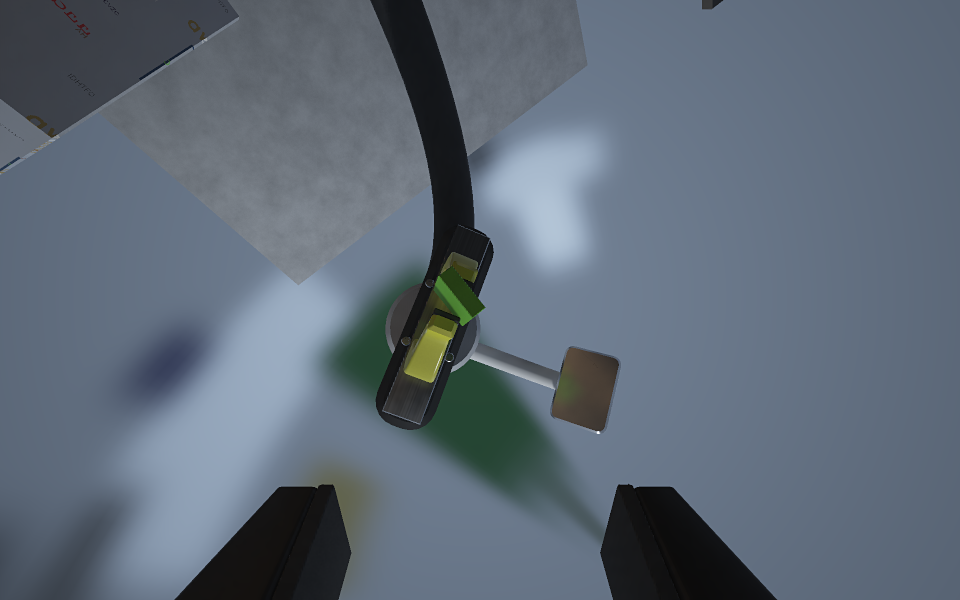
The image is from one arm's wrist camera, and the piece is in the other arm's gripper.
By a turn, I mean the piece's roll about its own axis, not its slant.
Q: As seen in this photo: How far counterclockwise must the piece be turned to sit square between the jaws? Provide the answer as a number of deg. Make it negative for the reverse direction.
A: 30
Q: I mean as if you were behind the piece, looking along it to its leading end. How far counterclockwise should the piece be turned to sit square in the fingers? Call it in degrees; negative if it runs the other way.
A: -30
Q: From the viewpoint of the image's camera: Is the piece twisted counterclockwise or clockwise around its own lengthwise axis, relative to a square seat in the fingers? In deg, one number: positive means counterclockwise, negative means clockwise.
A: -30
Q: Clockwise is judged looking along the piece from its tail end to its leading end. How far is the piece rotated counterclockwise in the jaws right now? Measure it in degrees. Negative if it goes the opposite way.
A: 30
